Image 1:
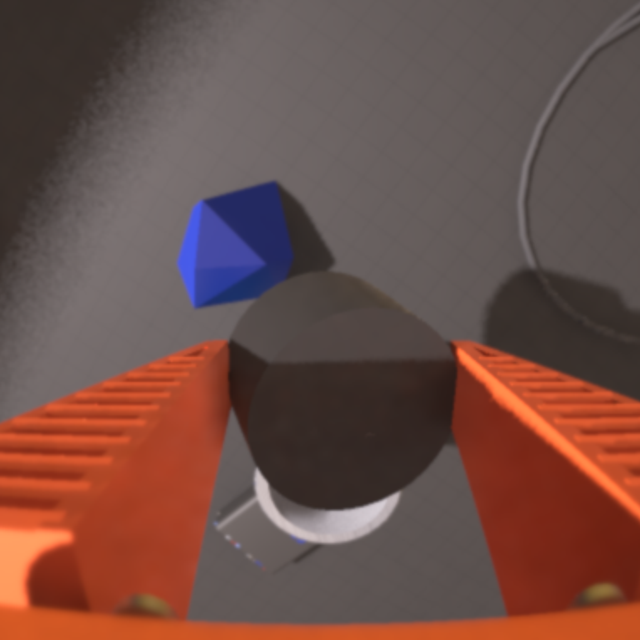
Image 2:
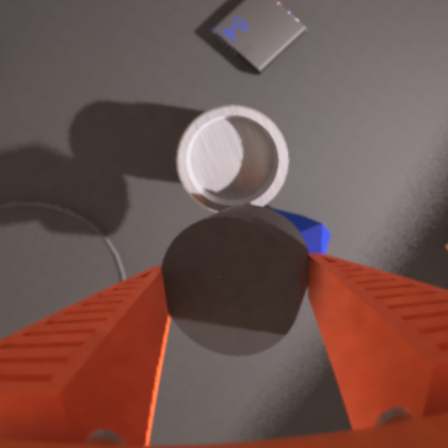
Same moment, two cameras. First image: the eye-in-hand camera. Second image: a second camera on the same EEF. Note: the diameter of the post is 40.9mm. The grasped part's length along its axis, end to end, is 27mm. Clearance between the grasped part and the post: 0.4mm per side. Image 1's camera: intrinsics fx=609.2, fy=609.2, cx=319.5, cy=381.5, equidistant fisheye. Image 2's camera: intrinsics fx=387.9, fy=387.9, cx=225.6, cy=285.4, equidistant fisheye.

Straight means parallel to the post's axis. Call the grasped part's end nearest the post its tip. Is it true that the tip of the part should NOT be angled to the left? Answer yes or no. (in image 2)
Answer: no
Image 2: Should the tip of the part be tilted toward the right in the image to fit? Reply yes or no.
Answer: no
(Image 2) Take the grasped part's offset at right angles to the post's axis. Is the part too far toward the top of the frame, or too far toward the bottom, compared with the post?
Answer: Too far toward the bottom
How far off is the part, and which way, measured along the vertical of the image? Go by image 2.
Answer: 38 mm toward the bottom
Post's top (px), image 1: [329, 485]
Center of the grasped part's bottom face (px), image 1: [318, 364]
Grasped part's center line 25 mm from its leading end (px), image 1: [355, 411]
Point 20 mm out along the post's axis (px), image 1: [330, 529]
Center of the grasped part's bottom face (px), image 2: [249, 265]
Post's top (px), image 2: [232, 160]
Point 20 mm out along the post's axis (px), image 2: [233, 163]
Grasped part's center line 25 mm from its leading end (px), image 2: [229, 287]
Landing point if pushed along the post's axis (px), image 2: [248, 259]
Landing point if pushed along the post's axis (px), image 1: [318, 354]
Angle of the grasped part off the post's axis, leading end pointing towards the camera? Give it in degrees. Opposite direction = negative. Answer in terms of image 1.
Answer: 3
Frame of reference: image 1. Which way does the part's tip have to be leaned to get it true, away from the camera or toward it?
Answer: Away
